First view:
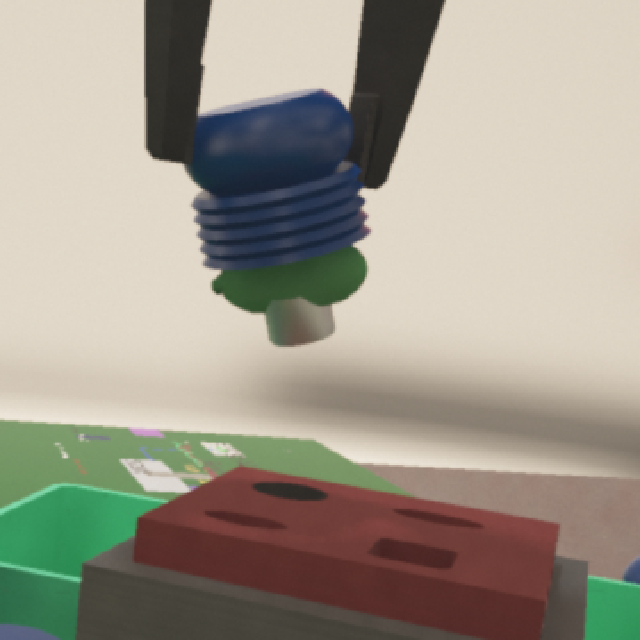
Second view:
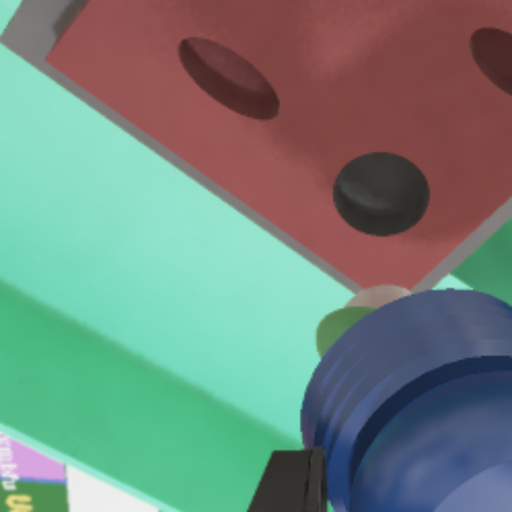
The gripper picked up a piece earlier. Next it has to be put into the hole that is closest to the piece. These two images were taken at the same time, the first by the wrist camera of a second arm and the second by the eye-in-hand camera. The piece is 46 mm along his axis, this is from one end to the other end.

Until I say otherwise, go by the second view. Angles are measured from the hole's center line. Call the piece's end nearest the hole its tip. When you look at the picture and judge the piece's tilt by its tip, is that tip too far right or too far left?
The tip is too far left.

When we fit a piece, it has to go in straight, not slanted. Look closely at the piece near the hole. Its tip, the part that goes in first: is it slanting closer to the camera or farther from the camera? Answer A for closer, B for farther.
B

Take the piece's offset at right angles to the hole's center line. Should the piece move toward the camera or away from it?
toward

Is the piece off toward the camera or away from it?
away
